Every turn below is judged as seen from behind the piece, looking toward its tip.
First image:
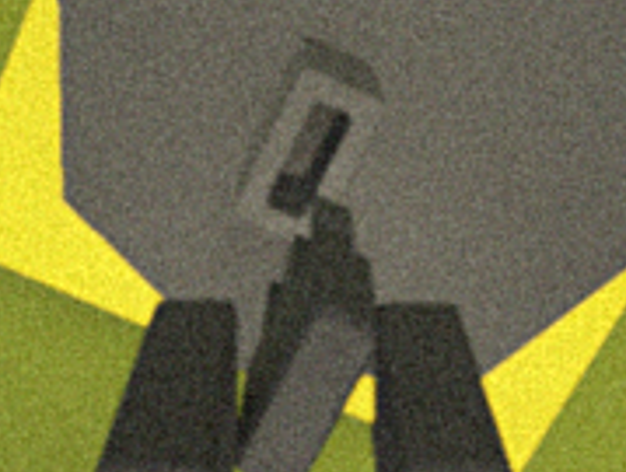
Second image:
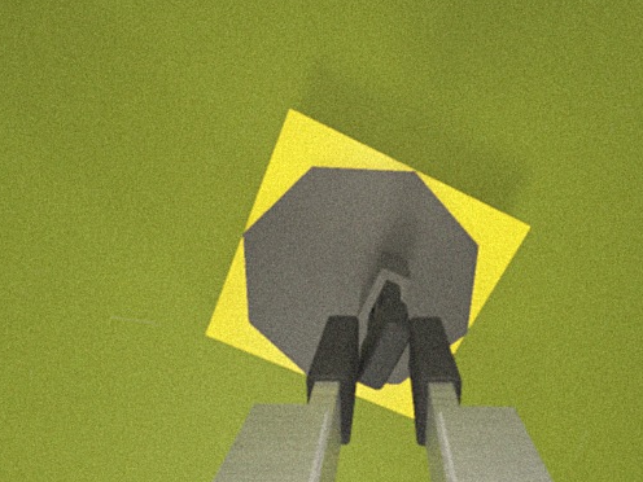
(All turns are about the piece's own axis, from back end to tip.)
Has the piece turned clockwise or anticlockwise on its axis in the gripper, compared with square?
clockwise
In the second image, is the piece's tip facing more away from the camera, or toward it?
away
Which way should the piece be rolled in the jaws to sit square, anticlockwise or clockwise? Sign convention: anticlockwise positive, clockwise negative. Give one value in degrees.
25
